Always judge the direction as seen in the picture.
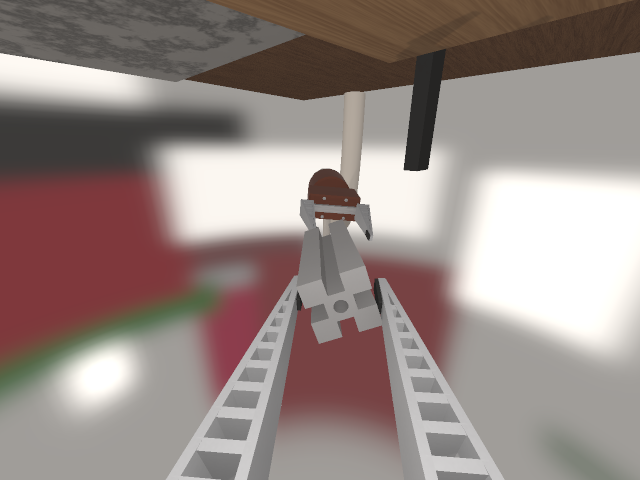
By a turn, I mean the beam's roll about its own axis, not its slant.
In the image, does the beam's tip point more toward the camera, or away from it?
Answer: away
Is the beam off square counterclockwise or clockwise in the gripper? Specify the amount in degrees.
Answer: 18° counterclockwise
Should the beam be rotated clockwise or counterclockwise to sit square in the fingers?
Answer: clockwise
